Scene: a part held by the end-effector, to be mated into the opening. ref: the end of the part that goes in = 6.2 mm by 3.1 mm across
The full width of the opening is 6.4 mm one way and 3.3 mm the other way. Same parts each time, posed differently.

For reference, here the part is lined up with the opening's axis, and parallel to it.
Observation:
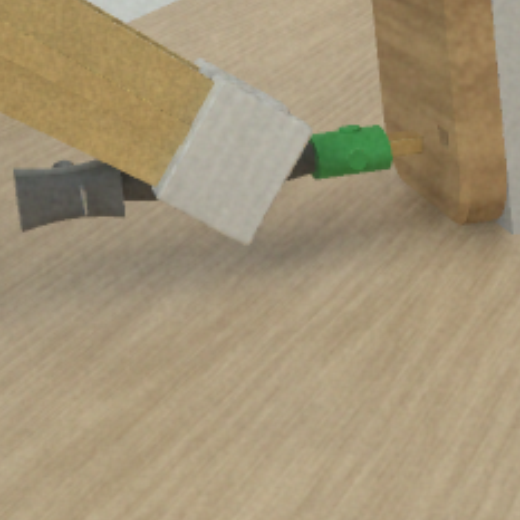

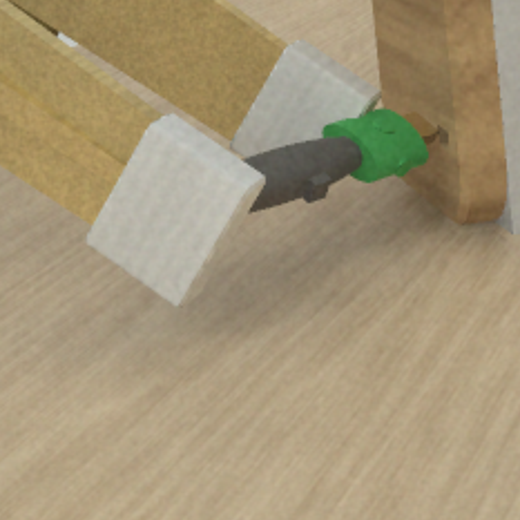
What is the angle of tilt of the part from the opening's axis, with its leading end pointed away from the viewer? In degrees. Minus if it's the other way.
+32
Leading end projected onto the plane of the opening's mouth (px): (436, 126)
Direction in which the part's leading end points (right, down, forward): [0.74, -0.18, 0.65]
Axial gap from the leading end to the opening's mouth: 2 mm

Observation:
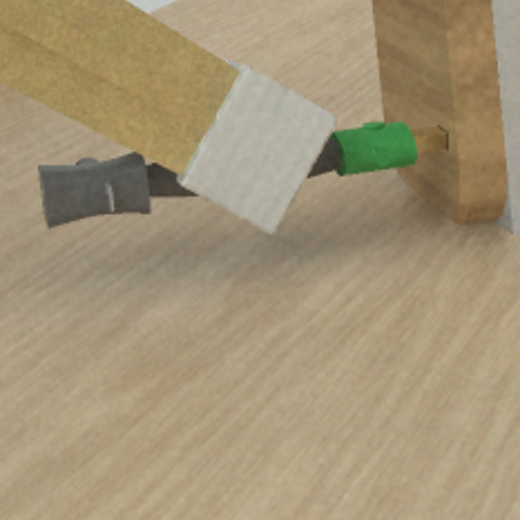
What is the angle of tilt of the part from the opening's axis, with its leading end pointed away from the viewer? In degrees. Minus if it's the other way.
0
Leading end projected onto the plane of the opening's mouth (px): (443, 138)
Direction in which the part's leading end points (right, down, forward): [0.98, -0.13, 0.16]
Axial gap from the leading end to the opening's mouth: 0 mm

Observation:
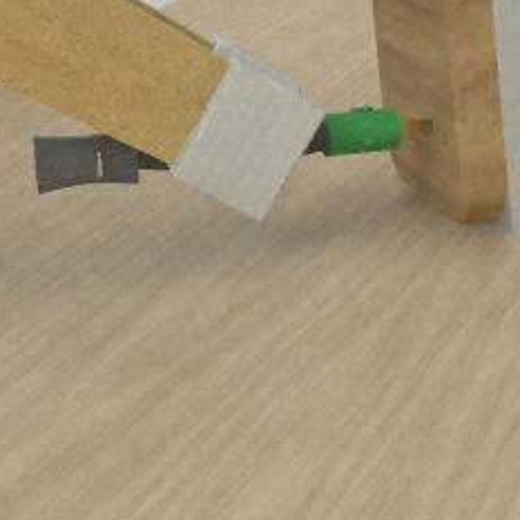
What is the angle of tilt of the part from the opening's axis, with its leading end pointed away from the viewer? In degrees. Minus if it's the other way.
-1
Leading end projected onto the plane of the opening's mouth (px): (432, 124)
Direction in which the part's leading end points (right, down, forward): [0.99, -0.09, 0.13]
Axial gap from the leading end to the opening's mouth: 0 mm

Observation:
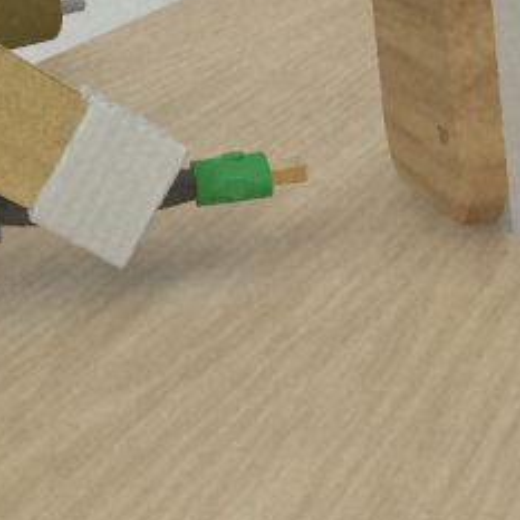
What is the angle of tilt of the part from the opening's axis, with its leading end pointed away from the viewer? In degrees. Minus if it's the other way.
-2
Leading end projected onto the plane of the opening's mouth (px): (446, 148)
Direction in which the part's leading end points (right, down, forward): [0.99, -0.12, 0.11]
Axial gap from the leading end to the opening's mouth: 24 mm

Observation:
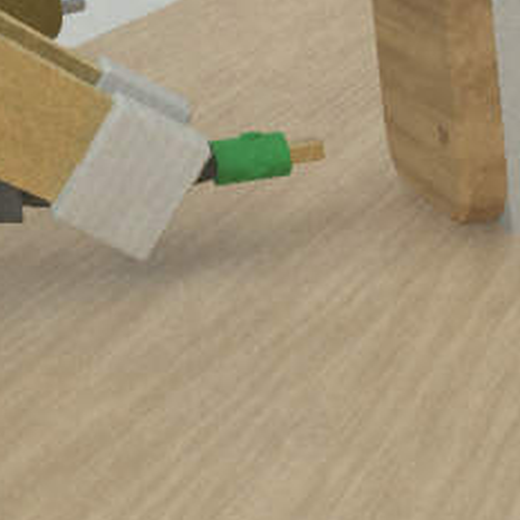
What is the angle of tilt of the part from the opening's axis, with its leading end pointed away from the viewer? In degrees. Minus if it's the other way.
0
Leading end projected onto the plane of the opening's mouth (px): (438, 131)
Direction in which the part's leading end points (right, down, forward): [0.98, -0.13, 0.15]
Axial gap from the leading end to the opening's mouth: 20 mm

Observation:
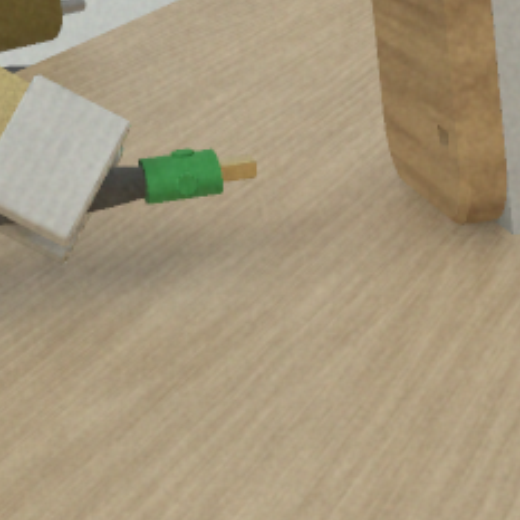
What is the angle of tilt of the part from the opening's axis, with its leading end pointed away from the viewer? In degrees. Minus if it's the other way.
0
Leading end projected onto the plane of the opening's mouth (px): (443, 138)
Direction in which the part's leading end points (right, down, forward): [0.98, -0.13, 0.16]
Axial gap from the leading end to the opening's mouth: 32 mm

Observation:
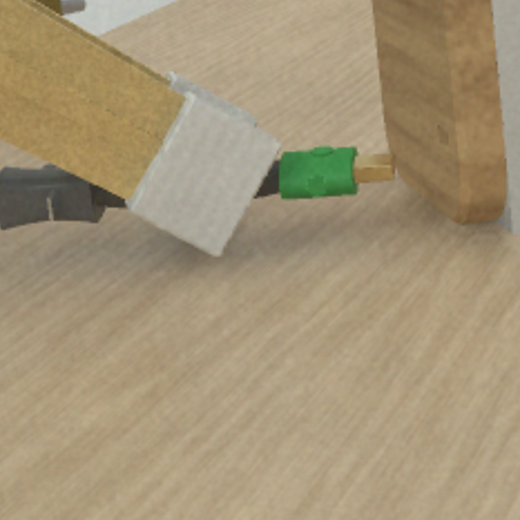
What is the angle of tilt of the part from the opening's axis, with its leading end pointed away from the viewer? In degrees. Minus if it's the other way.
-18
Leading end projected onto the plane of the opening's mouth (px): (447, 159)
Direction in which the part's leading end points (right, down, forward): [0.98, -0.09, -0.16]
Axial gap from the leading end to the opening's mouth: 9 mm
